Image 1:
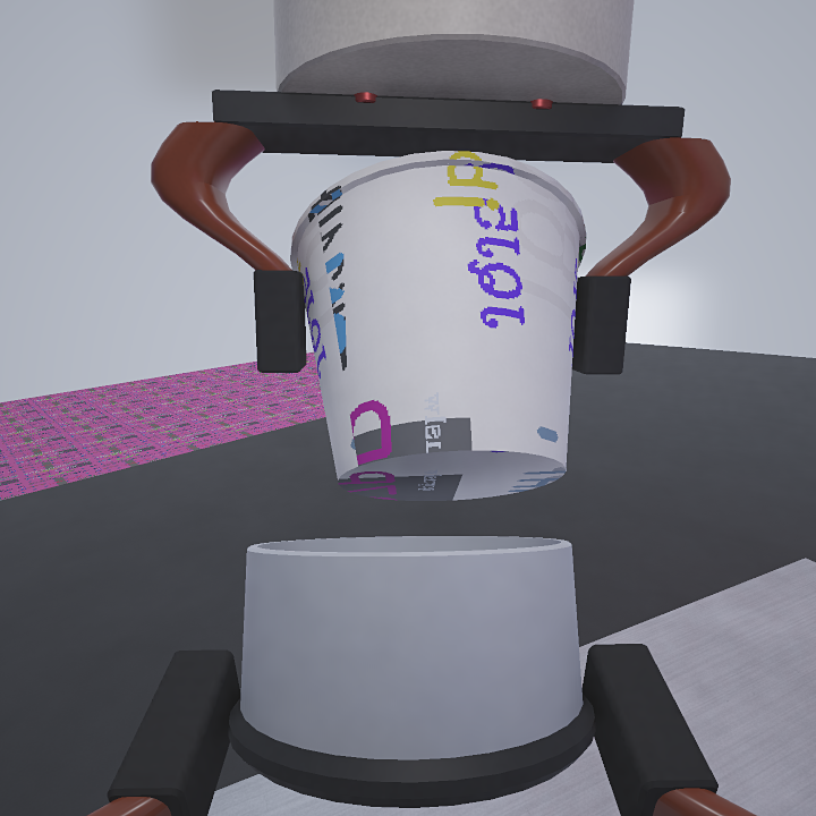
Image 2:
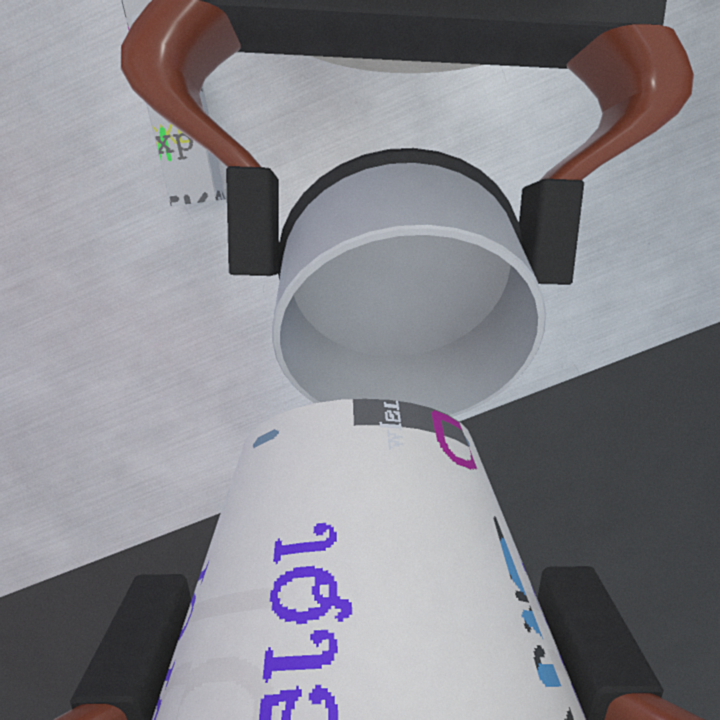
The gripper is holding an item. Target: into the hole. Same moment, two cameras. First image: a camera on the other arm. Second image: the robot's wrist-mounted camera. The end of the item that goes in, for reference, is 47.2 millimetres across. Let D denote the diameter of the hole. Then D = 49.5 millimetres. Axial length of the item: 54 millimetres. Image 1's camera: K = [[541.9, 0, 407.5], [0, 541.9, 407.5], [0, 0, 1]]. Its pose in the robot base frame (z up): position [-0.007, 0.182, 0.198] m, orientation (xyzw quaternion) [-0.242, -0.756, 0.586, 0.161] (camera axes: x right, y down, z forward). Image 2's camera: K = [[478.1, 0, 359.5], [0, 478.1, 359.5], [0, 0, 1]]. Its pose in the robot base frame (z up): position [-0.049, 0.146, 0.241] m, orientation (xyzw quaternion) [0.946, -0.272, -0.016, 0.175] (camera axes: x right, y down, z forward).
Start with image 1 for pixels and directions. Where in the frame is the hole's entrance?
(409, 542)
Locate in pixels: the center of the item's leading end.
(450, 480)
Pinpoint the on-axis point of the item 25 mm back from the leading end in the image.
(443, 371)
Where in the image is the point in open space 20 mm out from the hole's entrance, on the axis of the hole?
(407, 425)
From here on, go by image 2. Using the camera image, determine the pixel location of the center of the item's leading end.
(358, 455)
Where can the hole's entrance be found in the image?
(407, 346)
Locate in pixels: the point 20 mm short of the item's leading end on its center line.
(361, 556)
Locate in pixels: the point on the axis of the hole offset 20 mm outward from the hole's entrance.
(418, 430)
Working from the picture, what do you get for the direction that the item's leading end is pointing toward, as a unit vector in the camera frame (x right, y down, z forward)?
[-0.03, -0.82, 0.57]
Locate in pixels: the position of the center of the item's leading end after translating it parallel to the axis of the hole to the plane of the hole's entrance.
(357, 412)
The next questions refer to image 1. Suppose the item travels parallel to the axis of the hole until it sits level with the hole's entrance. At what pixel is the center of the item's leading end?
(452, 536)
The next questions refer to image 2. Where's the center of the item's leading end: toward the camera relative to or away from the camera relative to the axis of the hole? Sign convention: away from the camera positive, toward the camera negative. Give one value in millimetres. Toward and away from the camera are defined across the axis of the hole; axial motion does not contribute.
20
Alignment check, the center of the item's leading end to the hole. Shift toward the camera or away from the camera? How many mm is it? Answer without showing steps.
20 mm toward
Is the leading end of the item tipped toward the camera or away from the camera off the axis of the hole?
toward
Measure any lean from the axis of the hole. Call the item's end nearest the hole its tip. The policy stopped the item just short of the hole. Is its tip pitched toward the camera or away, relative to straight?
Its tip is pitched toward the camera.
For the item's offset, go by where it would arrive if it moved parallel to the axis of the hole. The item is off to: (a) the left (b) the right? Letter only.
a
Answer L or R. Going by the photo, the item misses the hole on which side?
L
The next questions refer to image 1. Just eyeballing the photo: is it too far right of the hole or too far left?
It's too far right.
